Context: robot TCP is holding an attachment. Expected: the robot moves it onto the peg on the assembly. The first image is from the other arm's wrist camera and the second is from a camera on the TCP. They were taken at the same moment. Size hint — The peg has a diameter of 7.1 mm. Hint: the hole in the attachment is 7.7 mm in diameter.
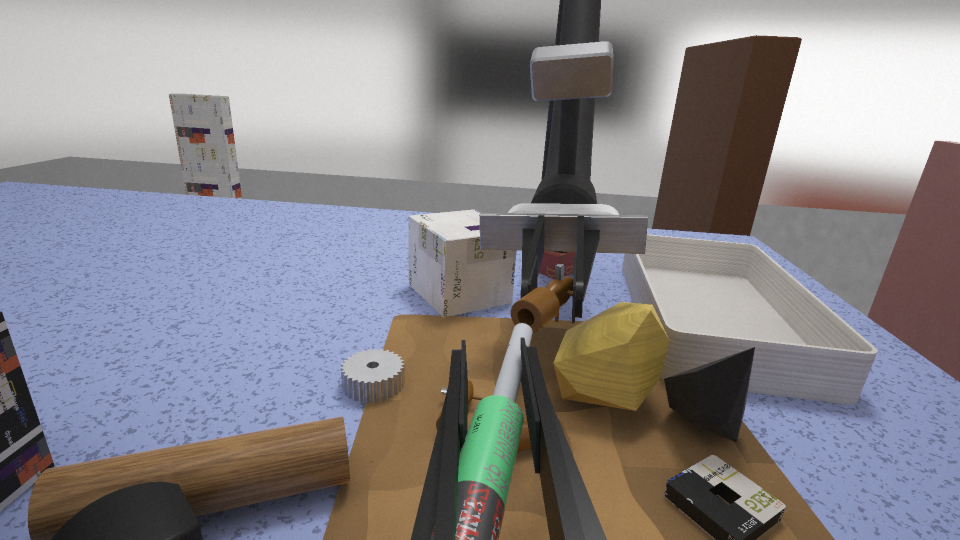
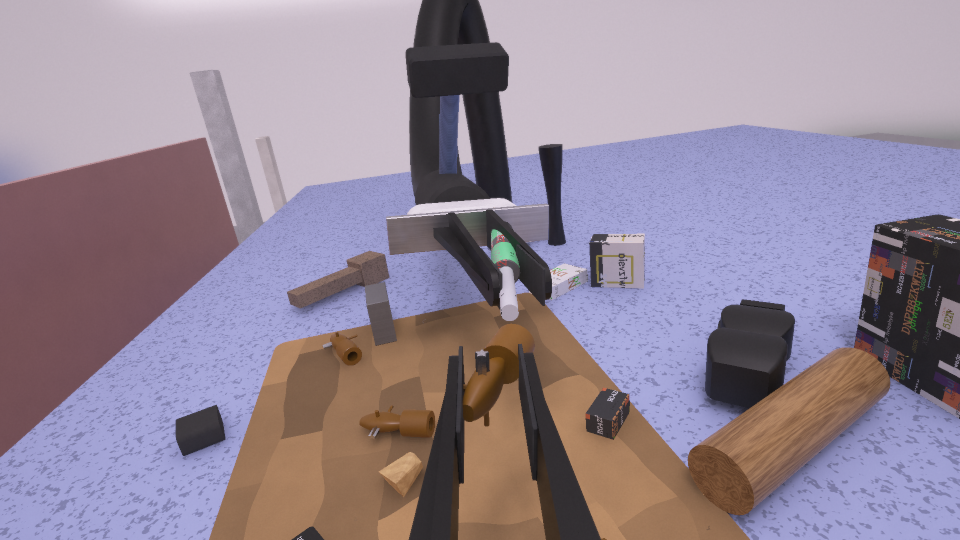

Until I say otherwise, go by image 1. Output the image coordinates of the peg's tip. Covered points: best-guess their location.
(522, 331)
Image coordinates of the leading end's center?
(525, 317)
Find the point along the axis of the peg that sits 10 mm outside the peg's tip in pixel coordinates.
(526, 318)
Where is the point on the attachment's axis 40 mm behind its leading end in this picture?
(567, 285)
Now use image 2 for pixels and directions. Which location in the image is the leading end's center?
(515, 341)
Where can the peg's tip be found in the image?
(509, 312)
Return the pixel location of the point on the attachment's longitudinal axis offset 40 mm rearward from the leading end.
(471, 407)
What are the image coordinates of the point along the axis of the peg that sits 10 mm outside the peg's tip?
(510, 323)
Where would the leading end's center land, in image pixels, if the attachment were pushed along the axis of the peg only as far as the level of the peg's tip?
(513, 321)
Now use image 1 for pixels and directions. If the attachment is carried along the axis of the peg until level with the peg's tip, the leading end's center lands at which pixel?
(519, 339)
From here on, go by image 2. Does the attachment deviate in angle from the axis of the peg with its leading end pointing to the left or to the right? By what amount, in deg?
Right, 22 deg
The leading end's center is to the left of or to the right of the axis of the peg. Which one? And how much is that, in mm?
Right, 1.0 mm
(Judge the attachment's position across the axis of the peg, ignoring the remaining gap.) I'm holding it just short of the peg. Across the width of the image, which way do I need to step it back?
To the left.
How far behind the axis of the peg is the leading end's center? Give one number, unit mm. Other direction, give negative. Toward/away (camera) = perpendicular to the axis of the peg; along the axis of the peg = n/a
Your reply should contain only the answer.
3.7
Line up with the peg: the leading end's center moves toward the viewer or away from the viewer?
Toward
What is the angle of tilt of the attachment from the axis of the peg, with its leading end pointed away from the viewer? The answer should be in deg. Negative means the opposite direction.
-1
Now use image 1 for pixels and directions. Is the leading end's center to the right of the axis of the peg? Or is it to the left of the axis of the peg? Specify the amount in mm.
Left, 0.4 mm
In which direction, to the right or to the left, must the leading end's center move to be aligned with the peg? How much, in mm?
Right, 0.4 mm
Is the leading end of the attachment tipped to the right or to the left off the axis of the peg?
Left
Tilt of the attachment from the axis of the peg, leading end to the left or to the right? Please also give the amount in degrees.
Left, 21 deg
